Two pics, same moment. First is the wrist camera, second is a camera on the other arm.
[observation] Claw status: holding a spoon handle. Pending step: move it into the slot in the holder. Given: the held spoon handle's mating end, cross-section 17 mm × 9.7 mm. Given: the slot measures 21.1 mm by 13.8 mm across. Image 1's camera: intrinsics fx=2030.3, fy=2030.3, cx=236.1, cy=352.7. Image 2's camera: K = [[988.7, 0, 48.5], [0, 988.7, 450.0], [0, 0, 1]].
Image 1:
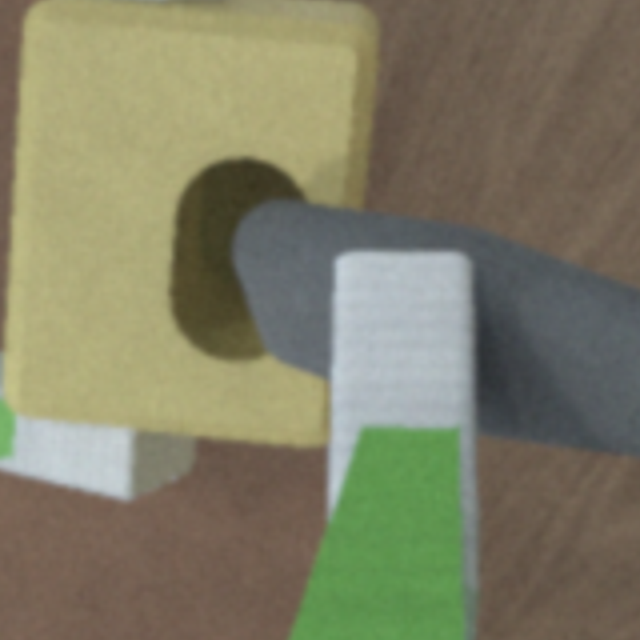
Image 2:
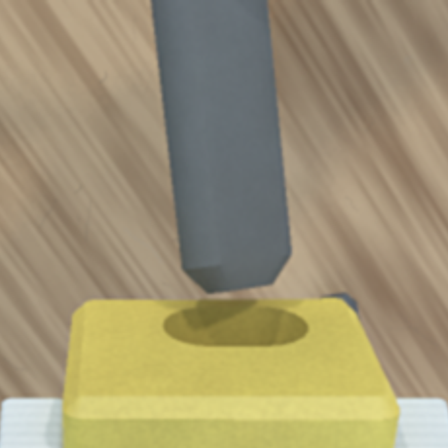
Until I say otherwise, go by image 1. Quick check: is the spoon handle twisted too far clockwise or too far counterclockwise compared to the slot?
counterclockwise
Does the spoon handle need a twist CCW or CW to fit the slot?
It needs a 24.2° twist CW.
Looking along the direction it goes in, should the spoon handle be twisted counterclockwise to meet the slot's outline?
No.
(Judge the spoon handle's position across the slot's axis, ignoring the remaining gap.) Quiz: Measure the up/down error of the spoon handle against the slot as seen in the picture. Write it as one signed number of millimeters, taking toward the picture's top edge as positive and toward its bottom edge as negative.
-1.2 mm
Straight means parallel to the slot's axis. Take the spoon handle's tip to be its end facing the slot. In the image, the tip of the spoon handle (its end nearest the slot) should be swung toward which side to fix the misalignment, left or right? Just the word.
right
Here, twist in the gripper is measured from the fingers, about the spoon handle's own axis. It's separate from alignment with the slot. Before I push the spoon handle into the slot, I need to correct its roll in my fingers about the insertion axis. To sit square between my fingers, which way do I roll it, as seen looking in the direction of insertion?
Clockwise
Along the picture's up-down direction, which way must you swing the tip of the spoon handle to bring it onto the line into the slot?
Upward
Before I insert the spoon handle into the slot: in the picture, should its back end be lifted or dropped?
Dropped
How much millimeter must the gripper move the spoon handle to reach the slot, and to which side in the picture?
4.2 mm to the left
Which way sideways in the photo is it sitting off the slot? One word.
right
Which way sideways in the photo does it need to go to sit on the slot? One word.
left
